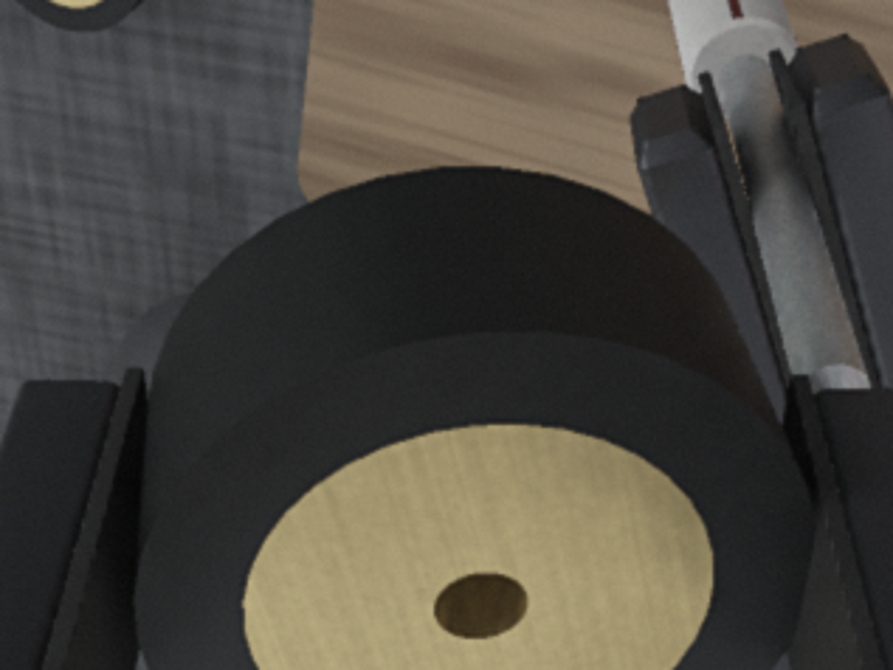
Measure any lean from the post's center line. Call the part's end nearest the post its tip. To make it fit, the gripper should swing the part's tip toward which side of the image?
Right
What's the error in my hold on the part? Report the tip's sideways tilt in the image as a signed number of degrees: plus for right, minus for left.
-7°
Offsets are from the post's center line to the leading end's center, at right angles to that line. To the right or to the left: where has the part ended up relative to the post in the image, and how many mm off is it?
To the left, 28 mm
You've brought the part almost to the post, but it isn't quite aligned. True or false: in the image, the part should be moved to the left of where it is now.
False
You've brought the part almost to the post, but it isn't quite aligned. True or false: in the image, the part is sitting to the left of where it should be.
True
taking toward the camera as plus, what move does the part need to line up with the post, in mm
-7 mm
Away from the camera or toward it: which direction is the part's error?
Toward the camera.
